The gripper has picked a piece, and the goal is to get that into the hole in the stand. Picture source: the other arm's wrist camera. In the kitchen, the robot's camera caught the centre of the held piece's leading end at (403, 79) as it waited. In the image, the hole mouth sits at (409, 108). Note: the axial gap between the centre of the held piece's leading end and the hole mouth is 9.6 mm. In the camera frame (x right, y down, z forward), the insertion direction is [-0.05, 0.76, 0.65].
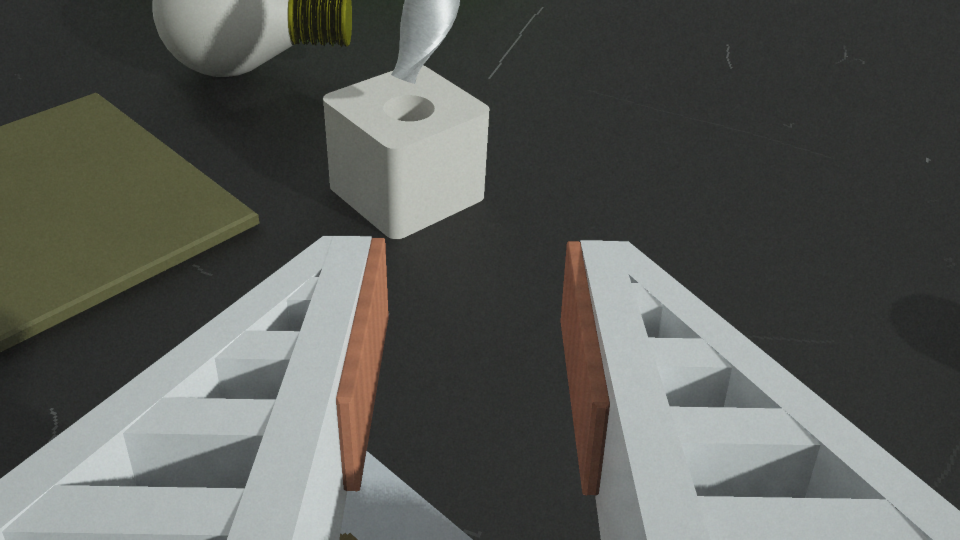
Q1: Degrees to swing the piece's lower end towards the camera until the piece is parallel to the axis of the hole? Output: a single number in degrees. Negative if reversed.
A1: -26
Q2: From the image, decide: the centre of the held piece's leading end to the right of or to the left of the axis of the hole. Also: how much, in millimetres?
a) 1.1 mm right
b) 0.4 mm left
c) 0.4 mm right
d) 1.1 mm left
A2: d
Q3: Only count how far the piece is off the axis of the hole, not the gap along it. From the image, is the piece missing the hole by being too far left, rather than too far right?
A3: Yes
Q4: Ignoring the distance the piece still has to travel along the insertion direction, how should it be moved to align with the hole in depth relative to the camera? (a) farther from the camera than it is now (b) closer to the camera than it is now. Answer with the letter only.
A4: a
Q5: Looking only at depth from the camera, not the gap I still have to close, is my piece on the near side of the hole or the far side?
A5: It's on the near side.
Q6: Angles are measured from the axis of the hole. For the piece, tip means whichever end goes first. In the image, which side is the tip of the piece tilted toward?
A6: Left
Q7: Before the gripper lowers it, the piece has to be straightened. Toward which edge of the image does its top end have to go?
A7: Left
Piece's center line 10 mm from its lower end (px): (422, 28)
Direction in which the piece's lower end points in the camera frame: [-0.38, 0.90, 0.21]
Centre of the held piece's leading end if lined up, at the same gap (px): (408, 64)
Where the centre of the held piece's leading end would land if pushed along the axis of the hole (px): (403, 123)
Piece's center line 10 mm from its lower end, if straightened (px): (402, 29)
